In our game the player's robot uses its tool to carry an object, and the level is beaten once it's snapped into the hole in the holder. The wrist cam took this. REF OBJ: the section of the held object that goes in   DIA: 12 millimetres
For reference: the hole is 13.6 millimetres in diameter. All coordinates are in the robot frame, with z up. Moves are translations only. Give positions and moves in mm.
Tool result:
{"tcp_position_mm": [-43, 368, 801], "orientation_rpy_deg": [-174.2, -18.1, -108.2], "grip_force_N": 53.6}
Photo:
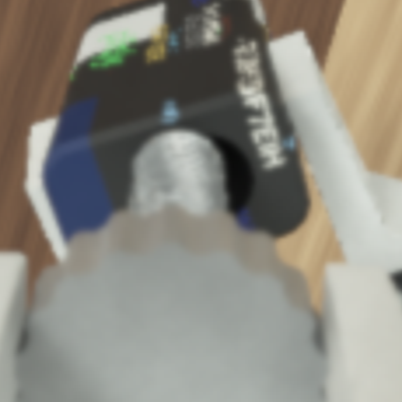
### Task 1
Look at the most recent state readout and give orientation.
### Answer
[-174.2, -18.1, -108.2]
